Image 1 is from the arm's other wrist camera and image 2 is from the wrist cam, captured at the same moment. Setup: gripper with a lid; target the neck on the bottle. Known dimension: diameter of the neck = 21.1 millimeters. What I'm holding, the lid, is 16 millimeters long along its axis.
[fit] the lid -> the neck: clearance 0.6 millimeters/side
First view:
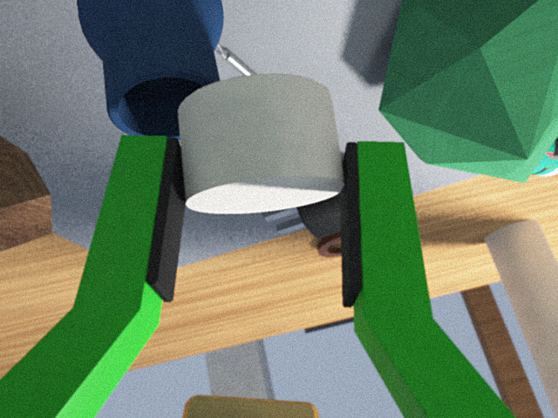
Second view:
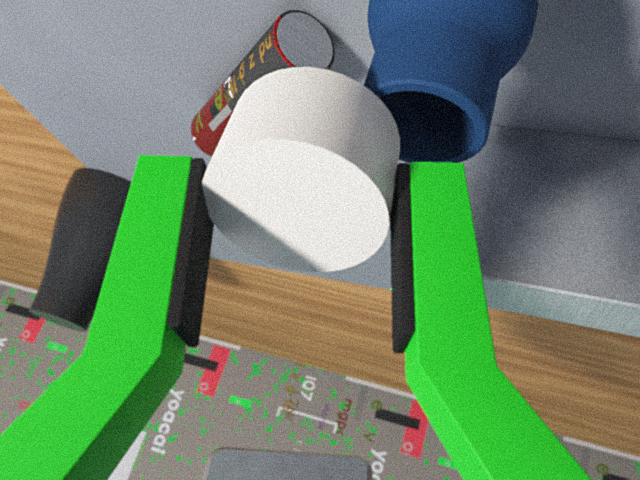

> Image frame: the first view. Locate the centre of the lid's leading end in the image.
(255, 107)
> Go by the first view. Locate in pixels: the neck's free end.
(167, 109)
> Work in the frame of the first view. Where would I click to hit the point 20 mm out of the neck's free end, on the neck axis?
(182, 205)
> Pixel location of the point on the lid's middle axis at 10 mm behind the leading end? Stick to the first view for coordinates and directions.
(262, 161)
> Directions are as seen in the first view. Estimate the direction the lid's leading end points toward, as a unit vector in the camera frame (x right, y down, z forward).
[-0.12, -0.98, 0.17]
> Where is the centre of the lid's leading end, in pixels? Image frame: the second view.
(315, 140)
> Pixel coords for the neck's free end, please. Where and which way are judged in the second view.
(419, 128)
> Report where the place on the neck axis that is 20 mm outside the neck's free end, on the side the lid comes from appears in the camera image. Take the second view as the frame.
(389, 239)
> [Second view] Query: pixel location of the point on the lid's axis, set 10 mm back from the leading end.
(303, 183)
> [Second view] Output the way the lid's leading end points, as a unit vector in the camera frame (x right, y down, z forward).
[0.18, -0.76, 0.62]
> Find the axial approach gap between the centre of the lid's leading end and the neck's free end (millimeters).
5 mm
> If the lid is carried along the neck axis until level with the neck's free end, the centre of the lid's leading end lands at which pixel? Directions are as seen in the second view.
(324, 115)
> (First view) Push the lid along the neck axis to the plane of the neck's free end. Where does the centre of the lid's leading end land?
(250, 86)
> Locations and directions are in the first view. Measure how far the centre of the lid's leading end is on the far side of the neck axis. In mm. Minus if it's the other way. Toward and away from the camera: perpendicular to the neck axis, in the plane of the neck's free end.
-3
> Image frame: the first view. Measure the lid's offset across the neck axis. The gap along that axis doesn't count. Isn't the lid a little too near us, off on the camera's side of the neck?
Yes
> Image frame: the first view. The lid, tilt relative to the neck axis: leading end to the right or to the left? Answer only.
Right
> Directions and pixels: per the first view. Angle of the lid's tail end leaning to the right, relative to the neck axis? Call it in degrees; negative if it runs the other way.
-5
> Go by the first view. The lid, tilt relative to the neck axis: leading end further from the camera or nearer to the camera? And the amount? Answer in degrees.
Nearer, 15°
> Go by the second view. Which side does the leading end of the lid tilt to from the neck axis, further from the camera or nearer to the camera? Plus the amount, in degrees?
Further, 16°
